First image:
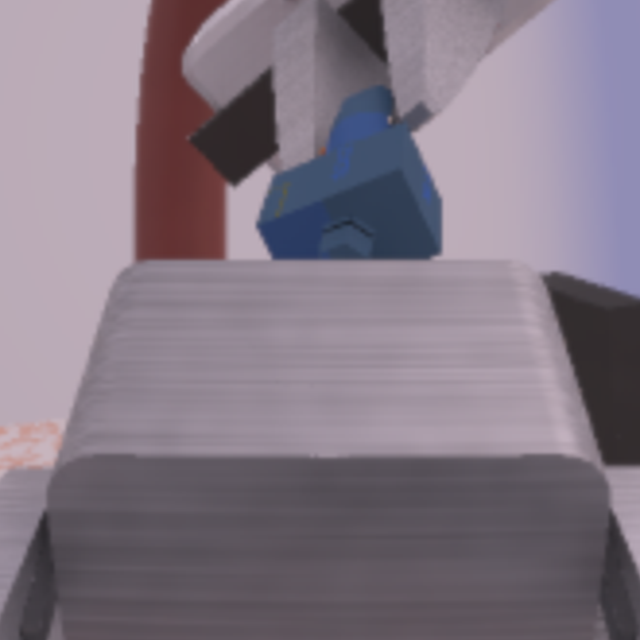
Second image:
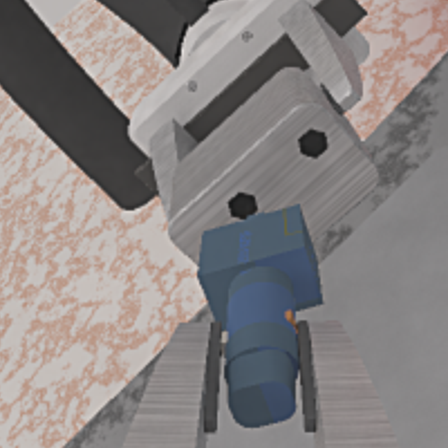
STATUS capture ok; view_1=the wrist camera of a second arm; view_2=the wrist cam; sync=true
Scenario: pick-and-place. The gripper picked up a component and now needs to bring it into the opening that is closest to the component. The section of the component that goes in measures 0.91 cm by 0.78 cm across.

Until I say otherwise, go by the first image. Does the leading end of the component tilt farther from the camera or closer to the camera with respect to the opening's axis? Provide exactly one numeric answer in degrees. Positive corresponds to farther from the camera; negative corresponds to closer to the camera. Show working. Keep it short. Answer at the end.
Leading end at x=343, y=268
50 mm back along its center line: x=363, y=155
If it were straight, that would be at x=340, y=154
The difference has a component of 1.7 px farther from the camera
At about 5.07 px/mm, that's 1.7 / 5.07 = 0.3 mm
Its back end leans asin(0.3 / 50) = 0° that way
Final answer: 0

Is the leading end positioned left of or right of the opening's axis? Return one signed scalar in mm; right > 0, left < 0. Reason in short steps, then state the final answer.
Leading end at x=343, y=268, opening at x=378, y=333
Gap along the axis ≈ 21.9 mm
Pushed straight in, it lands at x=344, y=335
Its miss has a component of 33.5 px left
Scale that way ≈ 7.25 px/mm
Offset = 33.5 / 7.25 = 4.6 mm
Final answer: -4.6

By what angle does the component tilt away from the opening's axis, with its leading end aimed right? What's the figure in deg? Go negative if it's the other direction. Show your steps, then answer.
Leading end at x=343, y=268
50 mm back along its center line: x=363, y=155
If it were straight, that would be at x=340, y=154
The difference has a component of 22.8 px right
At about 5.41 px/mm, that's 22.8 / 5.41 = 4.2 mm
Its back end leans asin(4.2 / 50) = 5° that way, so its leading end points left
Final answer: -5

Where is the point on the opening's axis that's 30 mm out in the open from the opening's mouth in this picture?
x=371, y=245

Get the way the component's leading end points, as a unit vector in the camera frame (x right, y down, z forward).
[-0.08, 0.33, -0.94]

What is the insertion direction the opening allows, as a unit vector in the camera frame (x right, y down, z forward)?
[0.00, 0.33, -0.94]

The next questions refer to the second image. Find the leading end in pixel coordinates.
x=260, y=225

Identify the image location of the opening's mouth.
x=242, y=206

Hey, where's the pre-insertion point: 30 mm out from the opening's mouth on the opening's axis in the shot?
x=248, y=248

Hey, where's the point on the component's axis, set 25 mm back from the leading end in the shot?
x=260, y=272

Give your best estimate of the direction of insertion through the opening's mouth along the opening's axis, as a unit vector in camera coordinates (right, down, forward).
[-0.05, -0.28, 0.96]

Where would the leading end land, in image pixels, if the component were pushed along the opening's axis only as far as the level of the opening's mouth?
x=255, y=196

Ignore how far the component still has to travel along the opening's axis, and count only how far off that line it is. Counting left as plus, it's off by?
-3.9 mm

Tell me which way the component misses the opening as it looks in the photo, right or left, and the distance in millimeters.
Right, 3.9 millimeters
